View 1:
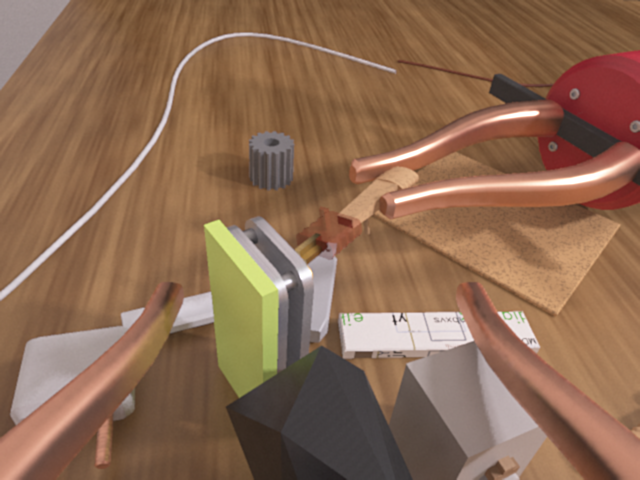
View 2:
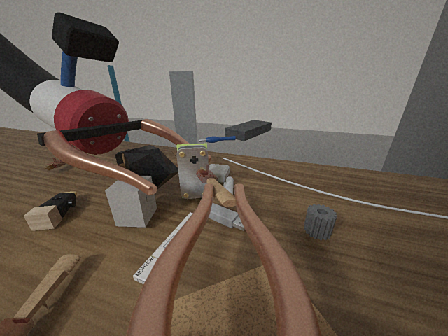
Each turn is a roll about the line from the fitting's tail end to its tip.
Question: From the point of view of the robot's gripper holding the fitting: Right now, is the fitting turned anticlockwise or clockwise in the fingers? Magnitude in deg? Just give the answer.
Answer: Clockwise, 12°

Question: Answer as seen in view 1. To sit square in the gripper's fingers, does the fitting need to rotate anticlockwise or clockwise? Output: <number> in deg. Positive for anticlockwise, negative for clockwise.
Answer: -12

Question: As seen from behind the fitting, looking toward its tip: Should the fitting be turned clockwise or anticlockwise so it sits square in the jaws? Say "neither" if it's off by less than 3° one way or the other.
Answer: Anticlockwise
